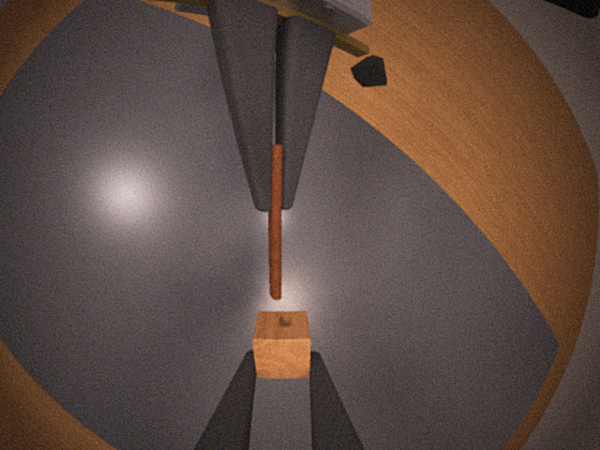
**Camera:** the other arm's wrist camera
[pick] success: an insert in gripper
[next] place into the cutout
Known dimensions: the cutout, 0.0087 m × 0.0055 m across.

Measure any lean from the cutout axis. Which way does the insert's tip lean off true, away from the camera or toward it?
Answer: Away
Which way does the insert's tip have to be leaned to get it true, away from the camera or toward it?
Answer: Toward
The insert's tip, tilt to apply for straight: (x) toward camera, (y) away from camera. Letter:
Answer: x
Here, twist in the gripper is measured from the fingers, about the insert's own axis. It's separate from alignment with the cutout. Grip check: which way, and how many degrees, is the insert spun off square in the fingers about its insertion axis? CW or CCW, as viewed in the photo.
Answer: CW 13°
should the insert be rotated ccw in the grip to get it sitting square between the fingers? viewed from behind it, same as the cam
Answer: yes
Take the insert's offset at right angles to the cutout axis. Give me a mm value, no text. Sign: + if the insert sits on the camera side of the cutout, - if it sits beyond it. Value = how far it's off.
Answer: -12.7
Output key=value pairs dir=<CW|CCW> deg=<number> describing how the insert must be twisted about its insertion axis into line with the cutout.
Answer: dir=CW deg=22
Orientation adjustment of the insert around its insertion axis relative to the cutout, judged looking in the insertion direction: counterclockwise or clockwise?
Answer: clockwise
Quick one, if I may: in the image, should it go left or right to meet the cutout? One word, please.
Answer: right
